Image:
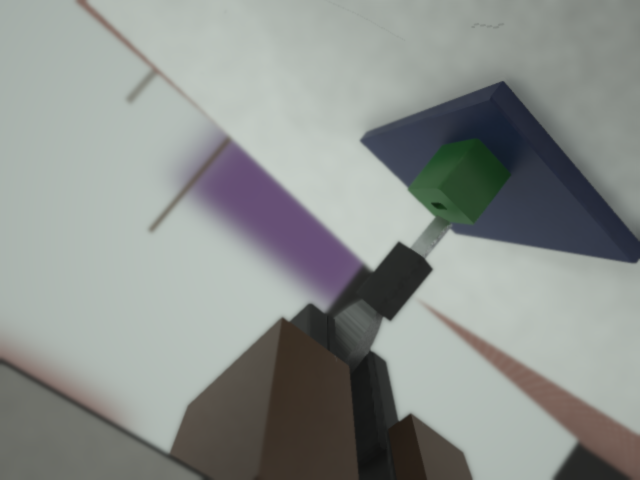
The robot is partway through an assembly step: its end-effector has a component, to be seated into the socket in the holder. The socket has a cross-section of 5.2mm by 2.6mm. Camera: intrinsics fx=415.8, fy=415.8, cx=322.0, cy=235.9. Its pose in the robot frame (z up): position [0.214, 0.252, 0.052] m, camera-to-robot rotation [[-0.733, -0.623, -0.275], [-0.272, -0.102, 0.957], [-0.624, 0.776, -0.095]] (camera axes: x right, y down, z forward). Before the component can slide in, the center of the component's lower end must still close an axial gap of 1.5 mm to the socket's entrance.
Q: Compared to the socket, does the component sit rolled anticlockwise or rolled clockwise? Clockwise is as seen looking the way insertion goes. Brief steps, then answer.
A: Across its tip, its midline runs from (437, 216) to (452, 224)
Matched to the socket, that would run from (439, 219) to (449, 221)
So it's rolled about 31° clockwise
So: clockwise
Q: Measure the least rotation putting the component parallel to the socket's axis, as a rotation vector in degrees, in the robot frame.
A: [4, 0, 0]
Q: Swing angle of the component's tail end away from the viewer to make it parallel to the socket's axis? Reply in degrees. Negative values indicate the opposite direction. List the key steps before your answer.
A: If it were straight, the component would be seen about 73° from end-on
It's seen about 76° from end-on
Its tail end leans 76 - 73 = 3° away from the viewer, so its tip points toward the viewer
So: -3
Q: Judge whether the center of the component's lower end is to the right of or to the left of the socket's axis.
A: right
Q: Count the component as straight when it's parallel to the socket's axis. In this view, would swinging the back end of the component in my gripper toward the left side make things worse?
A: Yes
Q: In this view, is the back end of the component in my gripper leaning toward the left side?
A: Yes
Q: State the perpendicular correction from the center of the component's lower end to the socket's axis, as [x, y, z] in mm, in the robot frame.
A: [3.5, 0.1, 0.0]
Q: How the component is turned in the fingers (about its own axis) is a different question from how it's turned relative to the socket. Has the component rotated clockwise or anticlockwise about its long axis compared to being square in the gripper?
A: clockwise
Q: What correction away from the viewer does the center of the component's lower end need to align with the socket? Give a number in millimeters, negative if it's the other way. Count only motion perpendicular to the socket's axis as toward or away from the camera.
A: -1.5
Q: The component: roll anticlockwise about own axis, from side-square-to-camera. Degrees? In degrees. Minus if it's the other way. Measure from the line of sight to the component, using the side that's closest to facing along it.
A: 31
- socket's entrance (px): (438, 206)
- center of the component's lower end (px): (444, 220)
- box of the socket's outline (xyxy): [430, 202, 447, 209]
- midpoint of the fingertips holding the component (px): (328, 349)
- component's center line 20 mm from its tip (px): (392, 284)
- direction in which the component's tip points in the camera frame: [0.64, -0.77, 0.03]
